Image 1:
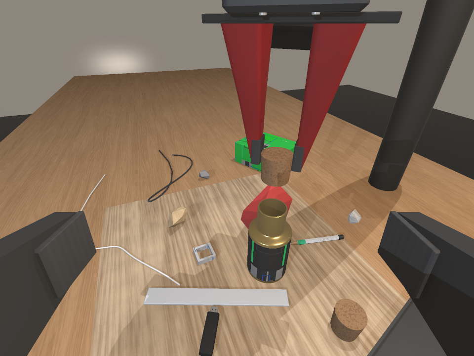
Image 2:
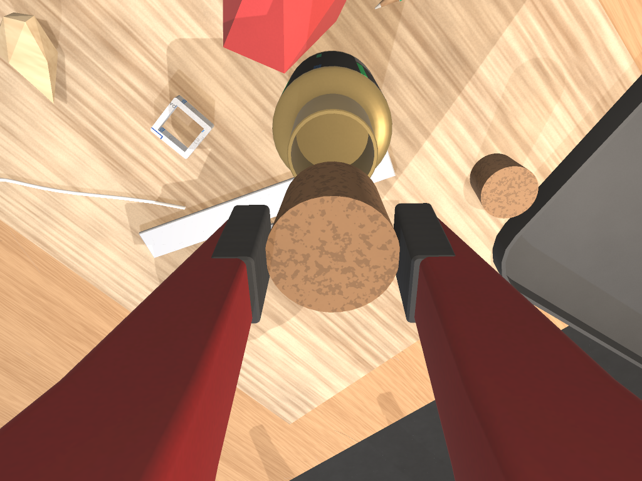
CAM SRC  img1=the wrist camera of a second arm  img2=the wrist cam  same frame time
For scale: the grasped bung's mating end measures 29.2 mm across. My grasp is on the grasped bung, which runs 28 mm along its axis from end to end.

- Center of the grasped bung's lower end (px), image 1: (274, 178)
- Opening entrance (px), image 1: (272, 207)
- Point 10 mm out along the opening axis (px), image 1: (273, 200)
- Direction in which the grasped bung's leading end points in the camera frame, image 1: [0.00, 0.84, 0.55]
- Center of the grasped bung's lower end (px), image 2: (332, 208)
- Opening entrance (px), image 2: (332, 155)
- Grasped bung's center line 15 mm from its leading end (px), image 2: (332, 232)
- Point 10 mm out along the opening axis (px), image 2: (332, 164)
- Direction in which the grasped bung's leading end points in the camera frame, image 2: [0.02, -0.48, 0.88]
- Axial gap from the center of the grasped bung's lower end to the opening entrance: 39.3 mm
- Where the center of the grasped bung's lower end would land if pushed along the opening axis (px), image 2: (331, 163)
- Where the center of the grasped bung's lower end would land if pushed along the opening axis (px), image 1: (271, 208)

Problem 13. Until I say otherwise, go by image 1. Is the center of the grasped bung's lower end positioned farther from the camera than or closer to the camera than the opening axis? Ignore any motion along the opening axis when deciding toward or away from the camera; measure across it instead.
Closer

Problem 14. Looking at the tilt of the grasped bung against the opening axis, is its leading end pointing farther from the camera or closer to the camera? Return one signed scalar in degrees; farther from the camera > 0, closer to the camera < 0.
0
